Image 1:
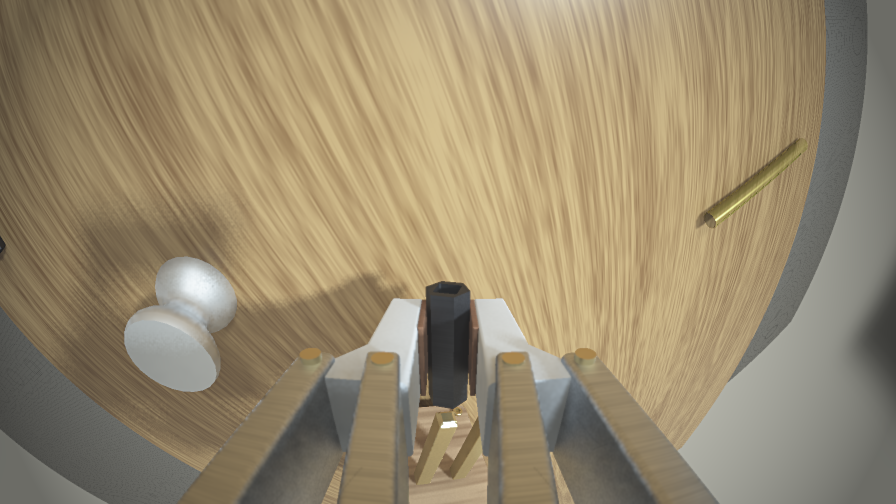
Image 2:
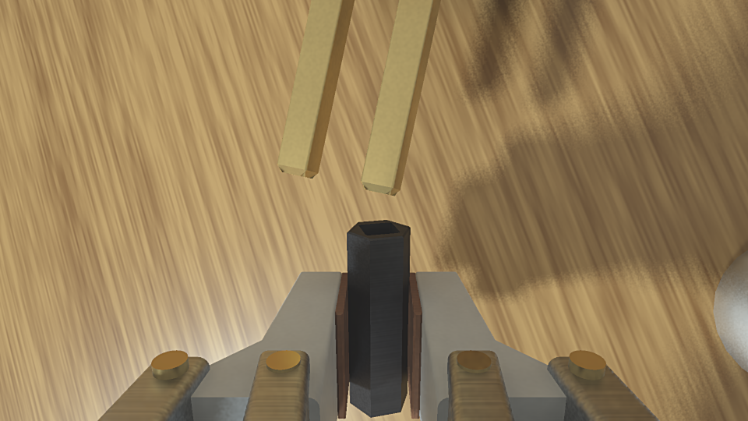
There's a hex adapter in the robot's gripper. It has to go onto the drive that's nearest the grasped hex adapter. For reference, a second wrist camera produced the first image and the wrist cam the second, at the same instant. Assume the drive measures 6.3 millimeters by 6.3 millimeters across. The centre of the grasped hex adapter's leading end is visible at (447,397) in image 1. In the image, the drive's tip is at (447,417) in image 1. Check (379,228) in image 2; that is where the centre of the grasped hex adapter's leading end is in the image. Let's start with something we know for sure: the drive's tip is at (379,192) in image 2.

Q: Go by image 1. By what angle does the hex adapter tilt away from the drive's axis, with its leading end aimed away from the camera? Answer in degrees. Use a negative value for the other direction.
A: -11

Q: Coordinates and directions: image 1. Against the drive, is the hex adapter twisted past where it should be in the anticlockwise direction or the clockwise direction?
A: clockwise

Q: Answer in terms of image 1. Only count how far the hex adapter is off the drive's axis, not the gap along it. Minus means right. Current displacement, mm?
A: 2.3 mm

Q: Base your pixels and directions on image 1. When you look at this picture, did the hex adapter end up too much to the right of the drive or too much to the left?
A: left

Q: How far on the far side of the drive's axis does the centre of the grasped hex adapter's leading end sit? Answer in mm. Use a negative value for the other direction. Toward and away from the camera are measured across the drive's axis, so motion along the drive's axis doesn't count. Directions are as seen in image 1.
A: 2.9

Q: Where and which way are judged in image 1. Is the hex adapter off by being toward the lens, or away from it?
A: Away from the lens, 2.9 mm.
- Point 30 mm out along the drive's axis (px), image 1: (470,359)
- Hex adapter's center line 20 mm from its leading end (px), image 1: (447,345)
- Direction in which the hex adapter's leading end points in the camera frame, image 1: [0.00, 0.96, 0.27]
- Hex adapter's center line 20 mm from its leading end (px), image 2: (379,322)
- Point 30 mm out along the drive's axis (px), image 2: (345,350)
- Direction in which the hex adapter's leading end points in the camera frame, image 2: [0.00, -0.96, -0.27]
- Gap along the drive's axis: 6.7 mm
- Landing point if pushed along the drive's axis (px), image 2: (386,194)
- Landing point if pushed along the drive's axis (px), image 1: (443,408)

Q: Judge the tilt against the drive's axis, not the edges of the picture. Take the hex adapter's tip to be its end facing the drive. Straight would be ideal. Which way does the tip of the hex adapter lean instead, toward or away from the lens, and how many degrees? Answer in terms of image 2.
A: Toward the lens, 15°

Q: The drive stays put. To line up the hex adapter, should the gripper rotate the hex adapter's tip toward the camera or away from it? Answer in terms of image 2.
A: Rotate the tip 15° away from the camera.
